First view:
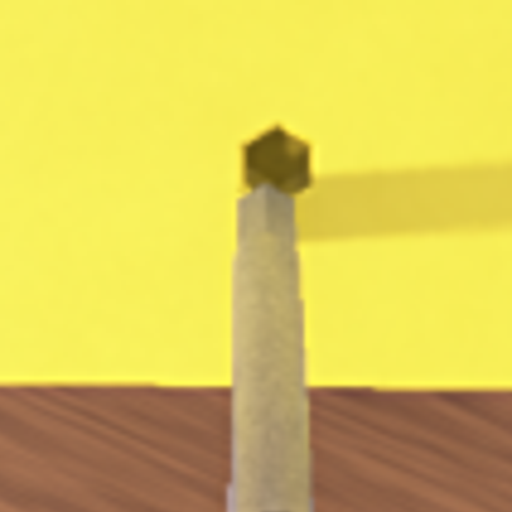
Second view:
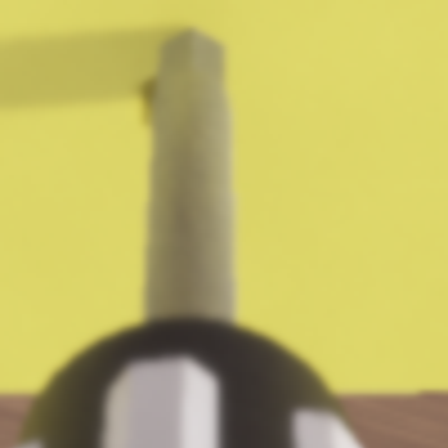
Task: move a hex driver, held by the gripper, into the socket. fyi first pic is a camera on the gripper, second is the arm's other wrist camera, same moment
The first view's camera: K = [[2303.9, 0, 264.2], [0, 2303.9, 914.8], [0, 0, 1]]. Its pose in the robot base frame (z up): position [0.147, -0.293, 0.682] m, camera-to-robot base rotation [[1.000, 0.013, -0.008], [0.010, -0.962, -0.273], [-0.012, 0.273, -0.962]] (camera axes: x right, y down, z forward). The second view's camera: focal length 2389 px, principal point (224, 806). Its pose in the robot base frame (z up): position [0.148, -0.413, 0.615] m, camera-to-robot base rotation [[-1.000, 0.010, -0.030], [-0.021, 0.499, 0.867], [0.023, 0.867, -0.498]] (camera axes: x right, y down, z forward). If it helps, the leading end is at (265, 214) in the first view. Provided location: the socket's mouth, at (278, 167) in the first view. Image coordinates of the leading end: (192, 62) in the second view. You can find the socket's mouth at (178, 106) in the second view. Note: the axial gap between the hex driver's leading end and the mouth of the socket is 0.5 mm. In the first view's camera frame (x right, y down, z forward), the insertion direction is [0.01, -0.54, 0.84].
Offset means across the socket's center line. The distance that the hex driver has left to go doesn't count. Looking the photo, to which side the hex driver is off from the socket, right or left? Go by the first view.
Left
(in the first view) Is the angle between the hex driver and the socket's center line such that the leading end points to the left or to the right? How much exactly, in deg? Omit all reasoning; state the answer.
1 degree left
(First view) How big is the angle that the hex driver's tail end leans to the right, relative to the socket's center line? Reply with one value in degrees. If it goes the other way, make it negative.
1
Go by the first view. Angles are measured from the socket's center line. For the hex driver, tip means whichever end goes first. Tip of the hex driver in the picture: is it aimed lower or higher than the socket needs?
higher
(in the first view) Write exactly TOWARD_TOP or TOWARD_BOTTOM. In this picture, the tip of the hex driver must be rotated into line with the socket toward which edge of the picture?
TOWARD_BOTTOM
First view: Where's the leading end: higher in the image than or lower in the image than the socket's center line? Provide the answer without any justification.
Lower
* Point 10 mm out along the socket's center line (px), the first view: (277, 200)
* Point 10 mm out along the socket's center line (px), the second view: (180, 173)
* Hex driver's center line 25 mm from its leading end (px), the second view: (190, 191)
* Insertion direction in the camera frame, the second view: [-0.03, -0.69, 0.72]
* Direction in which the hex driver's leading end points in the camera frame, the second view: [-0.01, -0.58, 0.81]
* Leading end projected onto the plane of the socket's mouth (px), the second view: (192, 59)
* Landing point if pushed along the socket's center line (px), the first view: (265, 212)
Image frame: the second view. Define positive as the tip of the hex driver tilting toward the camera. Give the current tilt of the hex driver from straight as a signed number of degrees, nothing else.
-8
